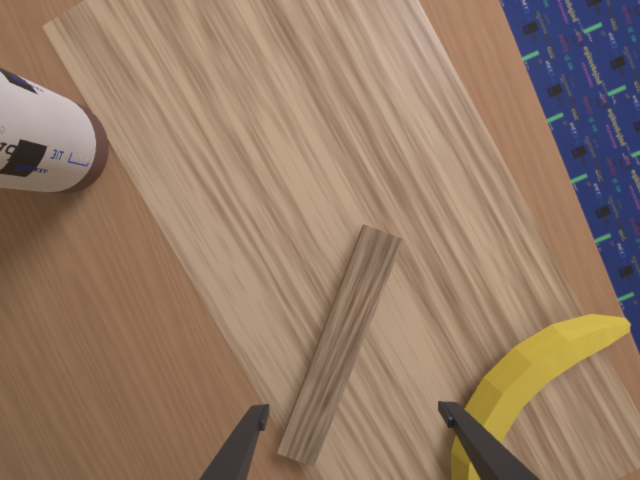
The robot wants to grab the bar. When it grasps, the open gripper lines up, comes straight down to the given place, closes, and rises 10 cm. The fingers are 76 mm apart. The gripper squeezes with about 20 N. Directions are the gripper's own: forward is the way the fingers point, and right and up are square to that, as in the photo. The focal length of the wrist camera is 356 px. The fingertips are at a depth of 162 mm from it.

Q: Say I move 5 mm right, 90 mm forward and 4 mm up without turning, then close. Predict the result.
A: The fingers miss it, and close on air.

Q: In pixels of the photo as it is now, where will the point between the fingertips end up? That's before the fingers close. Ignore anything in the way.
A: (349, 334)

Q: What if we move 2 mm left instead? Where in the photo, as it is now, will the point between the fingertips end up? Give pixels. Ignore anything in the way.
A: (349, 407)

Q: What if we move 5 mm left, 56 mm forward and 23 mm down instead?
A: (338, 394)

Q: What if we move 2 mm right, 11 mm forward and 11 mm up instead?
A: (354, 372)
